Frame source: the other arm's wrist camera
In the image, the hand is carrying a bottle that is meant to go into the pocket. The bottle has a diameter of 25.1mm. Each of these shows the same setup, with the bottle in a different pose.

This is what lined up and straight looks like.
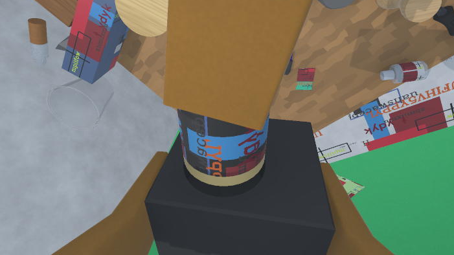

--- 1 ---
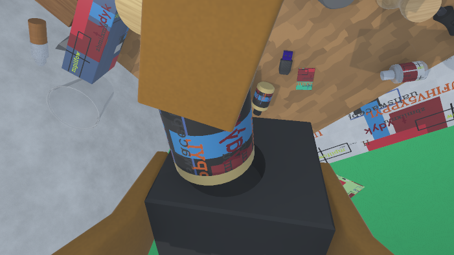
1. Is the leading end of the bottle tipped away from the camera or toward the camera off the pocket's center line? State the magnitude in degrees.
2 degrees toward
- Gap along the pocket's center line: 1.2 mm

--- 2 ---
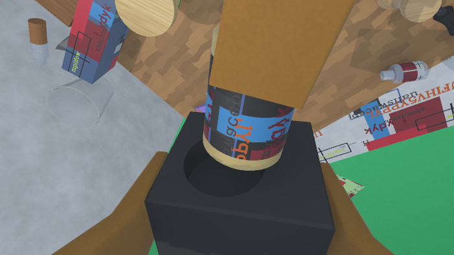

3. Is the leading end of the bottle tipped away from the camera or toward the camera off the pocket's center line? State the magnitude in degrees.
4 degrees toward
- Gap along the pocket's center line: 4.1 mm

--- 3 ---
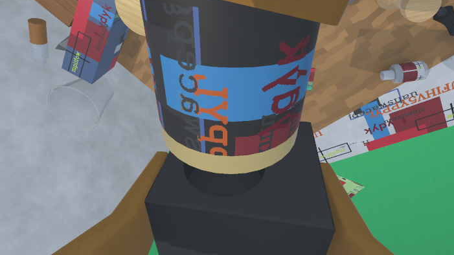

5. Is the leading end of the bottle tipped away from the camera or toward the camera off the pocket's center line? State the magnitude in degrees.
0 degrees
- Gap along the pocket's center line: 27.9 mm

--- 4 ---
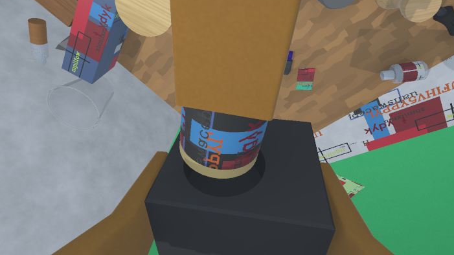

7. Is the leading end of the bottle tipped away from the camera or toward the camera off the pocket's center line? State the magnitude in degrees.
2 degrees away
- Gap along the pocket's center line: 1.8 mm
